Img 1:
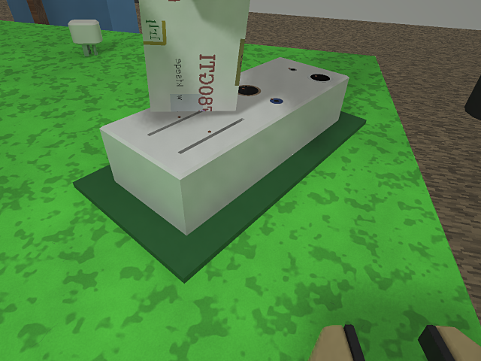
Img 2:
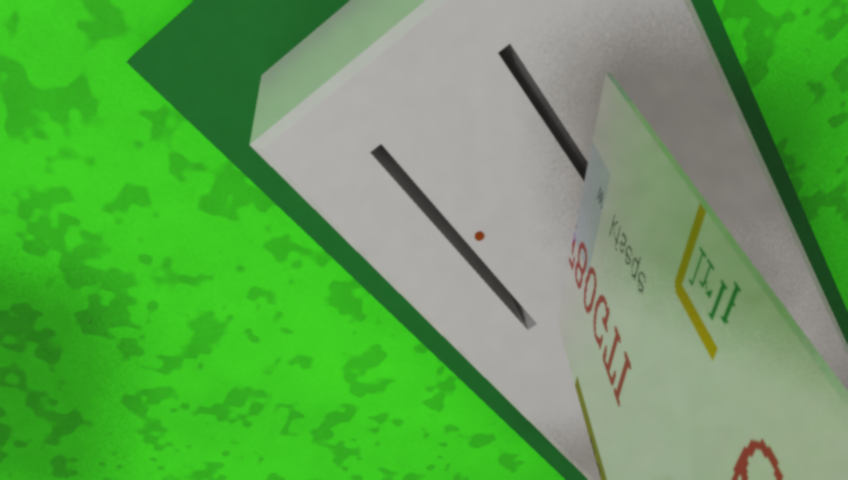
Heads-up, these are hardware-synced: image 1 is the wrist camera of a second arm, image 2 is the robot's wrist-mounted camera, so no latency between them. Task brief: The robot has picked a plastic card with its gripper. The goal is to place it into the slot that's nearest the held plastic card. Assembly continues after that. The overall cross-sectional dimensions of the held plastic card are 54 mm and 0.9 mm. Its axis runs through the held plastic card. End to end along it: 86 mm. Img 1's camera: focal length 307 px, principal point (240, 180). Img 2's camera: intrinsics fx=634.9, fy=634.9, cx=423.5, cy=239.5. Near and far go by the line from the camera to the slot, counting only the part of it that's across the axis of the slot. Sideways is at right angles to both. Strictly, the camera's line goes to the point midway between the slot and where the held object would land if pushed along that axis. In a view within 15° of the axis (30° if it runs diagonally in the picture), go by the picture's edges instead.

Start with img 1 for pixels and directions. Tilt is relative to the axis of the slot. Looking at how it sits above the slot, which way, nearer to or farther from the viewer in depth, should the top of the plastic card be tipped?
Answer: Away from the viewer

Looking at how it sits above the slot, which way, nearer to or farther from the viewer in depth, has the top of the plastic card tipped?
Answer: Toward the viewer

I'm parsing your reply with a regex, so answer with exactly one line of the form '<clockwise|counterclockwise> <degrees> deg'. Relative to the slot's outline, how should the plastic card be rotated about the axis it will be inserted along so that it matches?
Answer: counterclockwise 38 deg

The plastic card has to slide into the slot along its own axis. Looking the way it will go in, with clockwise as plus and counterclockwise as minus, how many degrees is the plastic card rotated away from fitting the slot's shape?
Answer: +38°

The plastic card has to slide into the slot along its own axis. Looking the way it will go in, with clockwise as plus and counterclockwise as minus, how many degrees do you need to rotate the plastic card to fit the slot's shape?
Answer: -38°

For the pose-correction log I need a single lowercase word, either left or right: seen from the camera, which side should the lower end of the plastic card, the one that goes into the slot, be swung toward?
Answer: right

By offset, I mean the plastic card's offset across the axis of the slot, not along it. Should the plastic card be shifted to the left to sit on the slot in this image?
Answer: Yes
